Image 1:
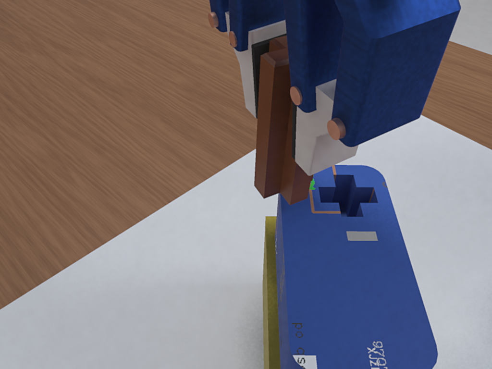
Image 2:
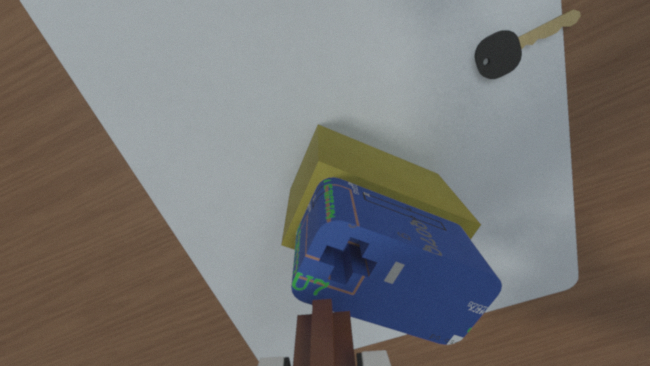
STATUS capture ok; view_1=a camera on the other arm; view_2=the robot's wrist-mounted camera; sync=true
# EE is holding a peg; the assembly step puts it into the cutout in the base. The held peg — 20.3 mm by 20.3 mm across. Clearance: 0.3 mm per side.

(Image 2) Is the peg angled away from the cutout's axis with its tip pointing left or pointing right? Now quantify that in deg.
Right, 1 deg

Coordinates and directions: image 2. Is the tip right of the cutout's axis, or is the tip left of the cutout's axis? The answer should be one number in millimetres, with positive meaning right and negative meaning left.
-11

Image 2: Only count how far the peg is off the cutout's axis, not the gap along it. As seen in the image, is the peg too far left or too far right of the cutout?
Too far left

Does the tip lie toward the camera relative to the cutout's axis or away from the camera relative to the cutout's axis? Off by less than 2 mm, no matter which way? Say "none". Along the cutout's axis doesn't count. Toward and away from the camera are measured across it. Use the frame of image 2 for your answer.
Away

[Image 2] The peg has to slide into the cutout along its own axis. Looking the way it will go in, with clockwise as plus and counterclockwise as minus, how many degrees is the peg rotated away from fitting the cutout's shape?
-28°

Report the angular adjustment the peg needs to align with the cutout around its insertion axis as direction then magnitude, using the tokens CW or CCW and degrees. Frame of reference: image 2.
CW 28

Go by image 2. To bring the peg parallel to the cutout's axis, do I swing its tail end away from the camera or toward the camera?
Away

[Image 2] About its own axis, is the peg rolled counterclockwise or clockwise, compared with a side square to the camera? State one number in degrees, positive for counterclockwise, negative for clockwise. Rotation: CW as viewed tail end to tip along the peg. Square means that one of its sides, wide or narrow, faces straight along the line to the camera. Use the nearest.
5
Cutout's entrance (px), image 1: (347, 194)
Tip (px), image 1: (283, 184)
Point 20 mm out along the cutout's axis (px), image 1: (358, 155)
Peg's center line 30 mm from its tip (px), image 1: (291, 116)
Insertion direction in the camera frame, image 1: [0.01, 0.68, 0.73]
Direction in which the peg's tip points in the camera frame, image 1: [-0.02, 0.70, 0.71]
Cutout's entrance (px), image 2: (348, 261)
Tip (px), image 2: (324, 318)
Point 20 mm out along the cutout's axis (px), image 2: (353, 300)
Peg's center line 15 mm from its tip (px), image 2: (324, 350)
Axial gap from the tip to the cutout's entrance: 6 mm
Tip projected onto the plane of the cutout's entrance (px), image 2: (324, 307)
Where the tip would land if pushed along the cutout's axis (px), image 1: (282, 195)
